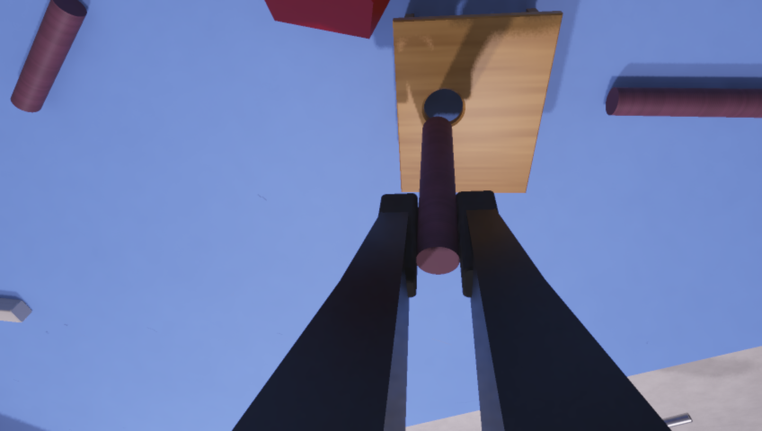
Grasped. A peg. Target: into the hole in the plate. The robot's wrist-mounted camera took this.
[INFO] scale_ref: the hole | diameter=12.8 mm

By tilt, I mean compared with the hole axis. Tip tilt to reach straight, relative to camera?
4° away from the camera.
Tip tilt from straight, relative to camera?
4° toward the camera.
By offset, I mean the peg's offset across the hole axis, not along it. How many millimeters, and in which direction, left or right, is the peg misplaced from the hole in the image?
2.1 mm, left
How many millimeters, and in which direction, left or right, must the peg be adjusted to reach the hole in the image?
2.1 mm, right
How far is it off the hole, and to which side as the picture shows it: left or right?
2.1 mm to the left
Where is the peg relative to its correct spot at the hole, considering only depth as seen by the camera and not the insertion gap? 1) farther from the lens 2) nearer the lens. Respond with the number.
1
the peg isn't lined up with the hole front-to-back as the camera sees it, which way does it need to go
forward, toward the camera
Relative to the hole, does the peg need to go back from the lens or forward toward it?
Forward toward the lens, 5.5 mm.
